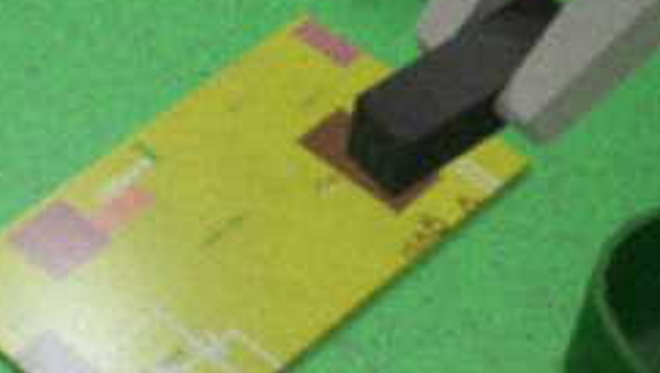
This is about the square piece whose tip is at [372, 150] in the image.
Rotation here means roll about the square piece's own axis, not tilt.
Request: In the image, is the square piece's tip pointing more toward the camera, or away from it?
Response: Toward

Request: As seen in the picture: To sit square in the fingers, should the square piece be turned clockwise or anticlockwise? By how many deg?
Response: Anticlockwise, 7°
